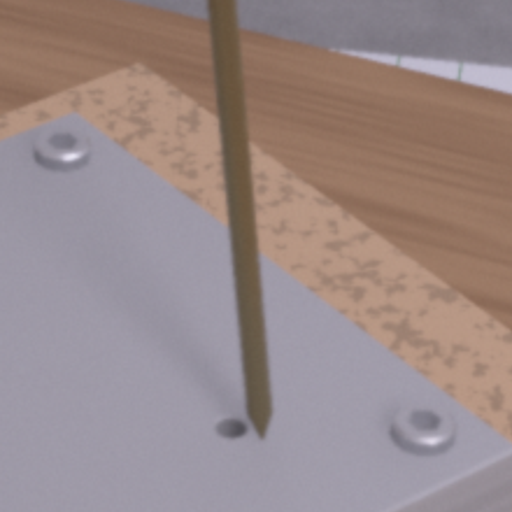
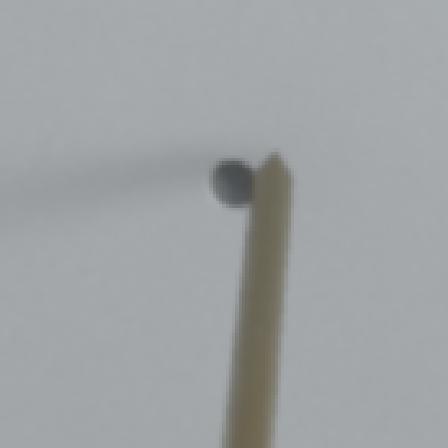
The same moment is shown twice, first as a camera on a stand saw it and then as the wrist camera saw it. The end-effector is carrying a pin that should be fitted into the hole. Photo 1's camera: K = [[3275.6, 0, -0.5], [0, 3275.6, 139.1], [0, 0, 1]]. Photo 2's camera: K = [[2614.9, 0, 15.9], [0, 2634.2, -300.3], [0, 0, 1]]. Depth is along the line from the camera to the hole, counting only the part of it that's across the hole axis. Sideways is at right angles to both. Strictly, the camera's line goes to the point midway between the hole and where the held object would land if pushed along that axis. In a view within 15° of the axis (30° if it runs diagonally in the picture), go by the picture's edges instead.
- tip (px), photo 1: [262, 438]
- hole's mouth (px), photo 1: [231, 426]
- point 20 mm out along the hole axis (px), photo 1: [242, 221]
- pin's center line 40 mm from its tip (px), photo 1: [226, 55]
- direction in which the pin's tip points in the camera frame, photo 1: [0.12, 0.75, 0.66]
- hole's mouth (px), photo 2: [233, 185]
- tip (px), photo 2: [275, 153]
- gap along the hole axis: 0.2 mm
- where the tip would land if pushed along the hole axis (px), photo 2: [275, 152]
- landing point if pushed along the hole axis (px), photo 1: [262, 440]
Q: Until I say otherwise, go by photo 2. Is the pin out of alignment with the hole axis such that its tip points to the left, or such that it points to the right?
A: left
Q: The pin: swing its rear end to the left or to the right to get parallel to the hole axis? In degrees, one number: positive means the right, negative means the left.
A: -9
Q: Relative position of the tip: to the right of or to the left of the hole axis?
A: right
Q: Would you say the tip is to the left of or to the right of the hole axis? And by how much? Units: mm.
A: right, 1.2 mm
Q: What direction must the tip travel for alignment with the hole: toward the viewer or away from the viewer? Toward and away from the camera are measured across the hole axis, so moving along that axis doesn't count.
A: away
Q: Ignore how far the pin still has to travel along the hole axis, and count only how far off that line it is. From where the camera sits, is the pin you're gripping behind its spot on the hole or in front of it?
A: In front
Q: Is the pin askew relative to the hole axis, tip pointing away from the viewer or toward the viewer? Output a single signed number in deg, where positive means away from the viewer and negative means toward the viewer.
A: -5
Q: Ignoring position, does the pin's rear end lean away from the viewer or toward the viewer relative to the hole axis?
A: away
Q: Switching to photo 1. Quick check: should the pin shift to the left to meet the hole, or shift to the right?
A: It should shift to the left.
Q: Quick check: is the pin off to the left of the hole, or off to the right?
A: It's off to the right.
